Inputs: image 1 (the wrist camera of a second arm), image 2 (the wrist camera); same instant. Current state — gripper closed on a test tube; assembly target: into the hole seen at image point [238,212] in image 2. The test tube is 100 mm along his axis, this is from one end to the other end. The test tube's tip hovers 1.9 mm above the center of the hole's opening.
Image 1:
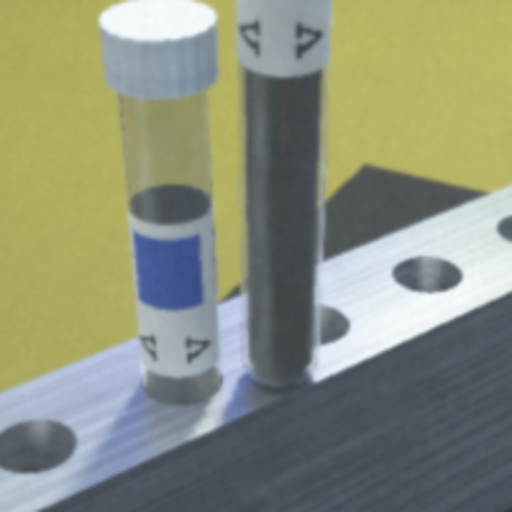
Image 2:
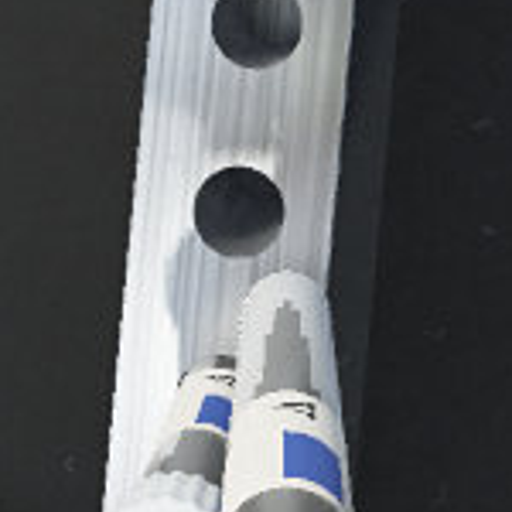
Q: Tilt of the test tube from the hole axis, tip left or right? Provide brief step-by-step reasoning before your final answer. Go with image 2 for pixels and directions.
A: Tip at [286, 314]
50 mm back along its center line: [286, 451]
If it were straight, that would be at [258, 436]
The difference has a component of 27.7 px right
At about 10.28 px/mm, that's 27.7 / 10.28 = 2.7 mm
Its rear end leans asin(2.7 / 50) = 3° that way, so its tip points left
Answer: left

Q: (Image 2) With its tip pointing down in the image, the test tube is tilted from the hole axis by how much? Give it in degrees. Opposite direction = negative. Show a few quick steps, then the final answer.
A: Tip at [286, 314]
50 mm back along its center line: [286, 451]
If it were straight, that would be at [258, 436]
The difference has a component of 15.2 px down in the image
At about 10.4 px/mm, that's 15.2 / 10.4 = 1.5 mm
Its rear end leans asin(1.5 / 50) = 2° that way, so its tip points up in the image
Answer: -2

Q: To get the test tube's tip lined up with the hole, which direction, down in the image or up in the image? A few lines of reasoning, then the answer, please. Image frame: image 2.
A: Tip at [286, 314], hole at [238, 212]
Gap along the axis ≈ 1.9 mm
Pushed straight in, it lands at [287, 311]
Its miss has a component of 98.4 px down in the image
Scale that way ≈ 7.71 px/mm
Offset = 98.4 / 7.71 = 12.8 mm
Answer: up
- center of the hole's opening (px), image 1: [312, 324]
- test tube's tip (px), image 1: [280, 364]
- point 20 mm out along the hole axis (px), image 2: [224, 241]
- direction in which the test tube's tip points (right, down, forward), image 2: [0.00, 0.00, 1.00]
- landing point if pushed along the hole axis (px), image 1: [280, 374]
